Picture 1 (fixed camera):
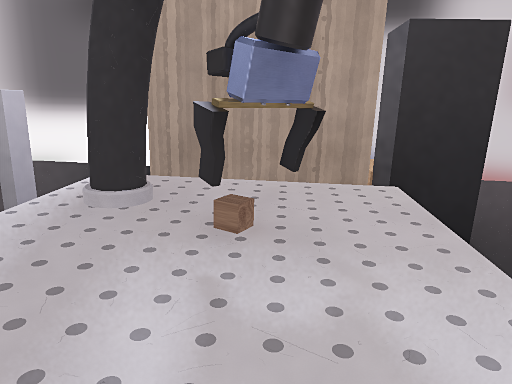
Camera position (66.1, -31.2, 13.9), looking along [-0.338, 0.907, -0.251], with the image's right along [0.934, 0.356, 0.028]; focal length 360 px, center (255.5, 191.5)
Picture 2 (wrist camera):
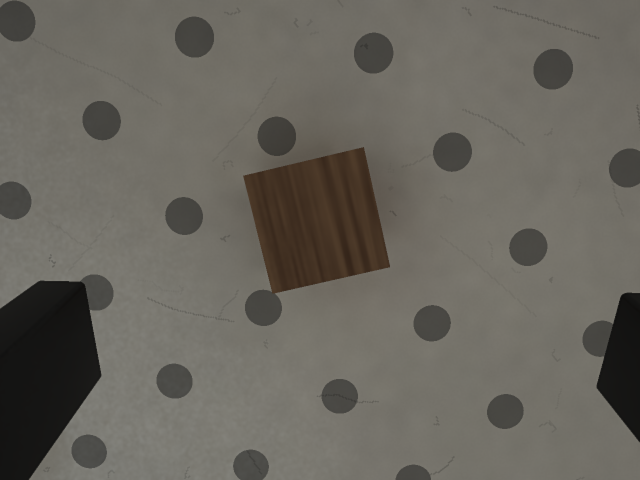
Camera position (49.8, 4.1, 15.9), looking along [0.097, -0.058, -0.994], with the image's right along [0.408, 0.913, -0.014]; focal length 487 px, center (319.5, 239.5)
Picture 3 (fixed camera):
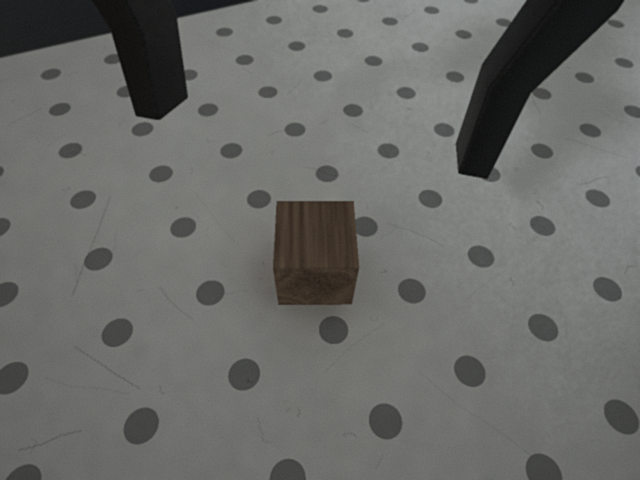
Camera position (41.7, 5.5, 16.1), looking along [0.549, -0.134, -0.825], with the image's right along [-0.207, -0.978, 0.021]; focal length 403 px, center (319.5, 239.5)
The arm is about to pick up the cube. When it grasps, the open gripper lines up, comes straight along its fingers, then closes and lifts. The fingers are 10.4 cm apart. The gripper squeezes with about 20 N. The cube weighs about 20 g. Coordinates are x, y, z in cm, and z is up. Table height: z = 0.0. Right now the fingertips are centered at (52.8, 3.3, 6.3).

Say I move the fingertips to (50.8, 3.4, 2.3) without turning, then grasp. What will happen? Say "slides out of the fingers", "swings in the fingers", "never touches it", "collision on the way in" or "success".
success

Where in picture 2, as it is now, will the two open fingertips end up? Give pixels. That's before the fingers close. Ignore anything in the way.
(133, 221) and (505, 228)

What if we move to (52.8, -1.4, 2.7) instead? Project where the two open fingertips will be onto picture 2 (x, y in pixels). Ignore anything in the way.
(8, 358) and (376, 366)

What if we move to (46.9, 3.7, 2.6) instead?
(72, 86) and (463, 93)
